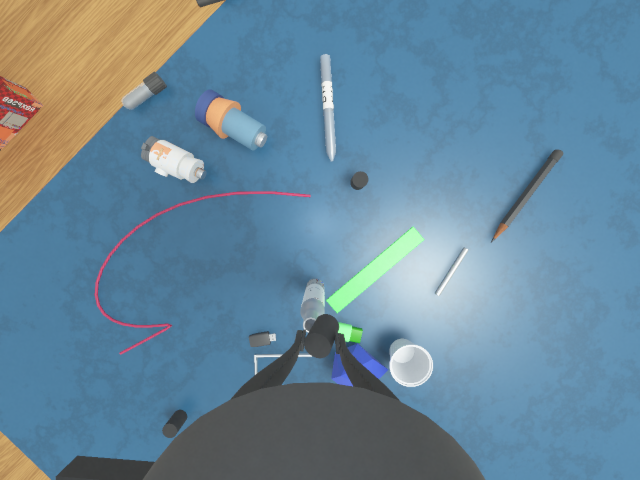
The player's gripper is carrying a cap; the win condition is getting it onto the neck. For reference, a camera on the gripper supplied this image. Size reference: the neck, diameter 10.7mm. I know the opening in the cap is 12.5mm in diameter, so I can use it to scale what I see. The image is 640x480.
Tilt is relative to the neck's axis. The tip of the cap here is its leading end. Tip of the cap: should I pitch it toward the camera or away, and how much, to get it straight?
Away, 11°

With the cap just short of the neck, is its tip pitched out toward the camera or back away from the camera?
Out toward the camera

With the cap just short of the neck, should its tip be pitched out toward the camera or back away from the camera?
Back away from the camera

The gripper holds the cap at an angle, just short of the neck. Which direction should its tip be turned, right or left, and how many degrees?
Left, 15 degrees

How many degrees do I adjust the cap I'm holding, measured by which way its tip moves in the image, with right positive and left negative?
-15°

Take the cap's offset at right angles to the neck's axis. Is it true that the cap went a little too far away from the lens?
No

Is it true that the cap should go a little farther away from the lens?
Yes

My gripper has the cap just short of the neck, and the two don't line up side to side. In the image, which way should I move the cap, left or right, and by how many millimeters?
Left, 10.8 mm
